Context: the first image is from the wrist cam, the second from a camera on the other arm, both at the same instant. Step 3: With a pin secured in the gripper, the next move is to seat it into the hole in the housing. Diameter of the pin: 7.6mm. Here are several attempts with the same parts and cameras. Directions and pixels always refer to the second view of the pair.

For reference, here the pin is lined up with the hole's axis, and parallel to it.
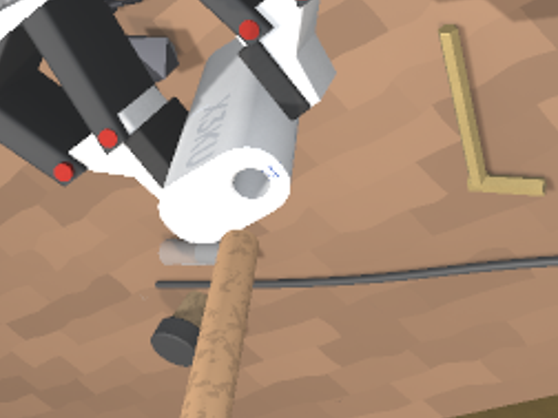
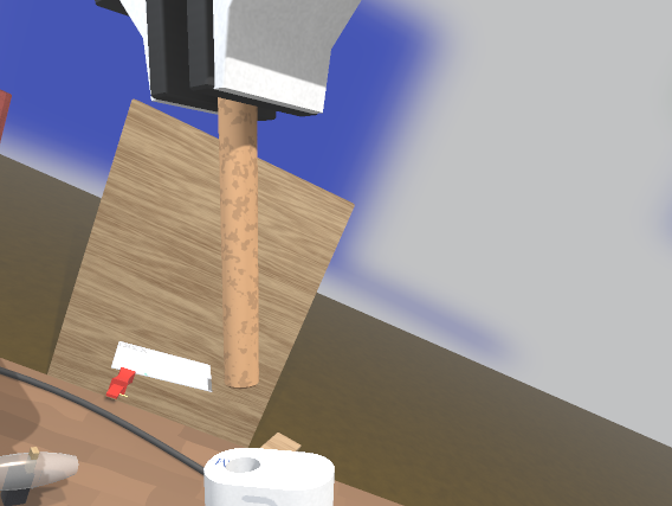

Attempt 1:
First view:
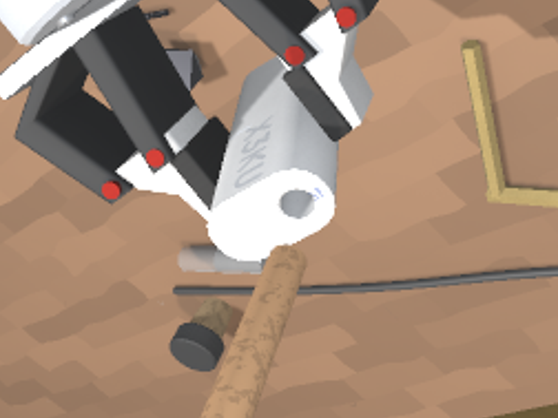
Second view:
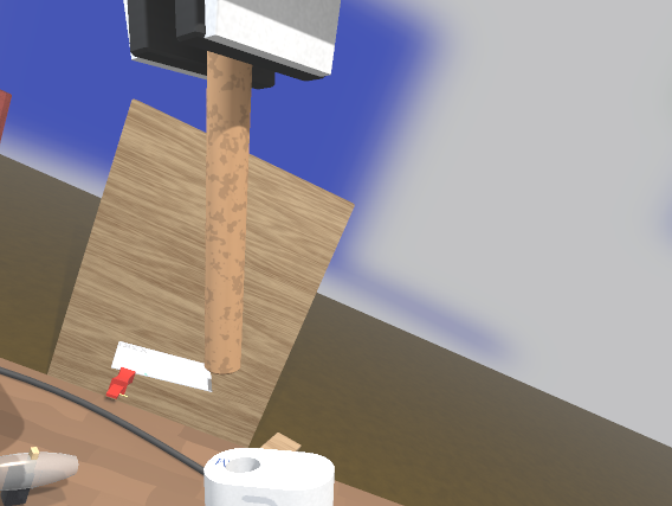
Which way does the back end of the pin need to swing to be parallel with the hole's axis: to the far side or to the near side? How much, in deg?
8.7 degrees to the far side
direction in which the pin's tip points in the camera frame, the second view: [-0.13, 0.92, 0.37]

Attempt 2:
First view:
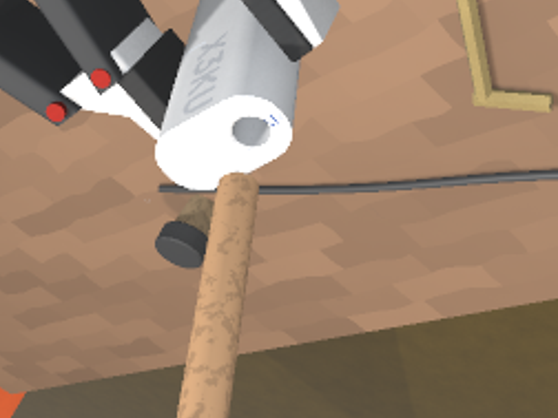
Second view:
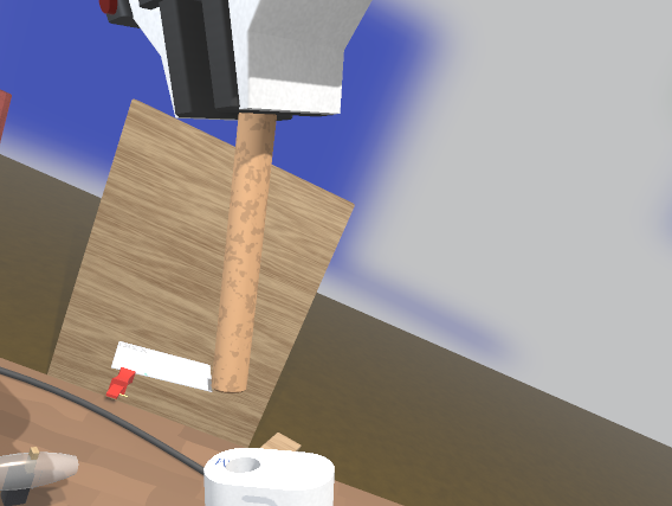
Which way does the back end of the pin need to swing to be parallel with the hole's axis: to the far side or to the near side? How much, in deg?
4.1 degrees to the near side
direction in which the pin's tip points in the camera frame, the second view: [-0.14, 0.98, 0.14]

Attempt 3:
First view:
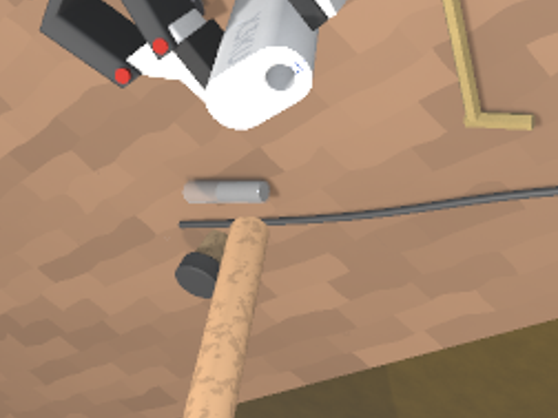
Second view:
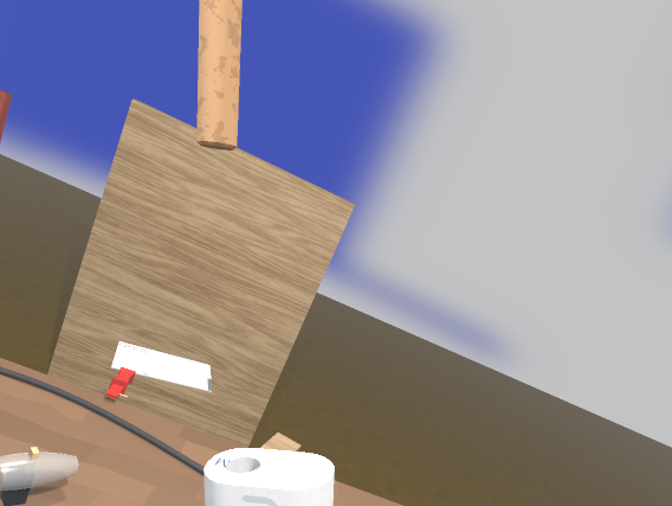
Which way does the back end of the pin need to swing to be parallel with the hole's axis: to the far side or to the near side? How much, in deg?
0.3 degrees to the near side
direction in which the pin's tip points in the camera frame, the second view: [-0.10, 0.97, 0.22]

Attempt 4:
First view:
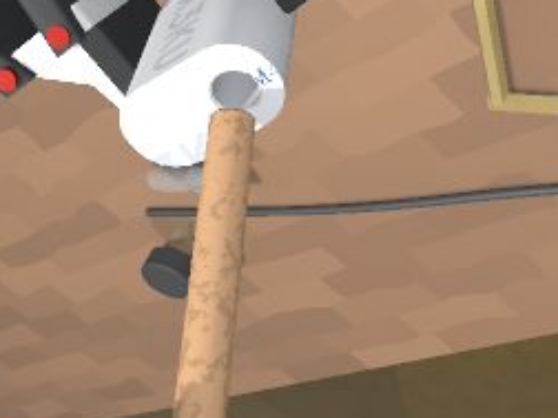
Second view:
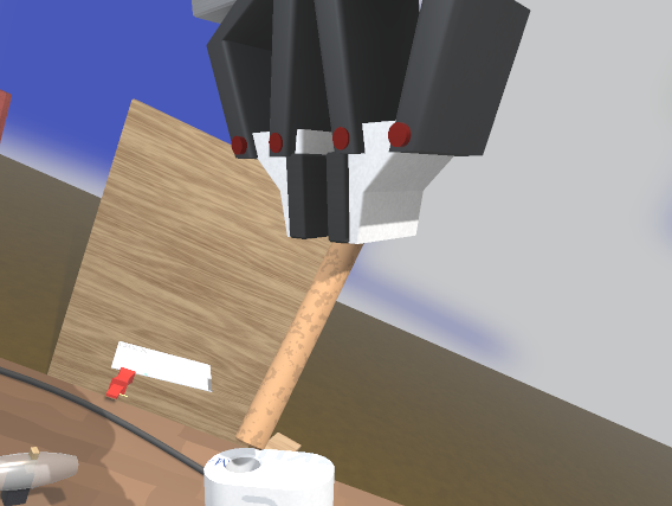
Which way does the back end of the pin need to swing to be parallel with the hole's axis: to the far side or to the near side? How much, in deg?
19.9 degrees to the near side
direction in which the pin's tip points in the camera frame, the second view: [-0.41, 0.89, -0.19]
